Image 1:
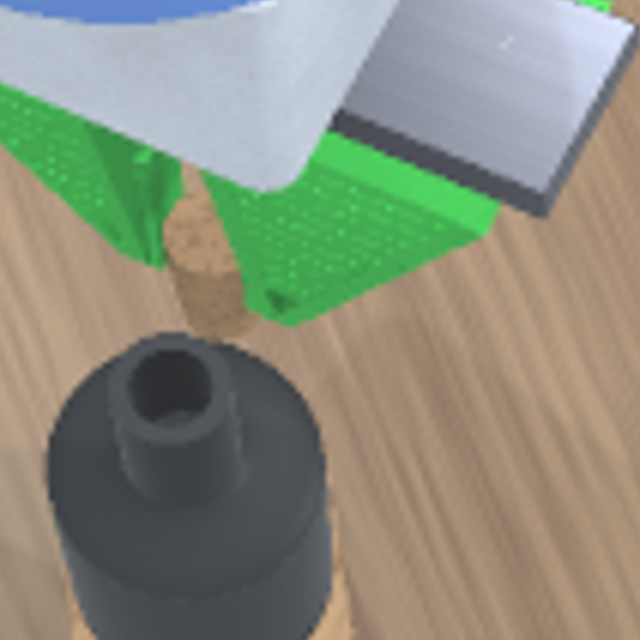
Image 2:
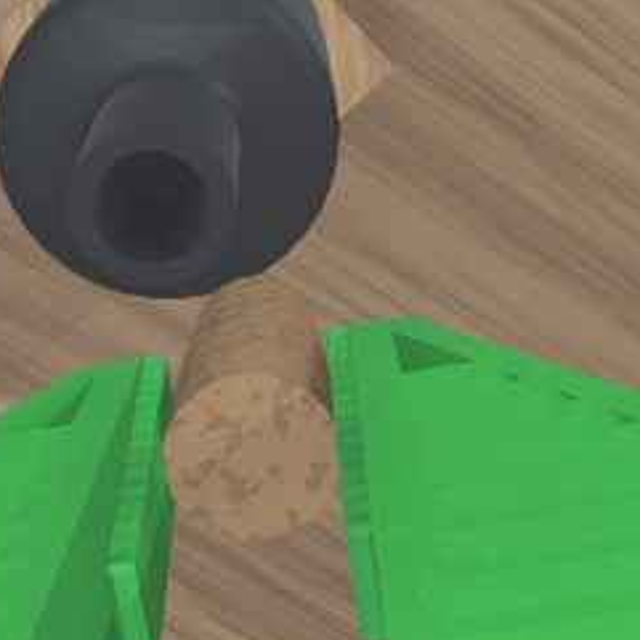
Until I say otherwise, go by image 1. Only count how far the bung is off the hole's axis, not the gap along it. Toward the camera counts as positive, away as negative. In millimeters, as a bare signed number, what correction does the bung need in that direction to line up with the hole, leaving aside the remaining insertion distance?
-7.0
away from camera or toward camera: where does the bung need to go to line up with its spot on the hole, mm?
away from camera, 7.0 mm
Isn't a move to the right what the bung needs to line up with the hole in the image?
No
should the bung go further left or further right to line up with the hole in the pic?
further left
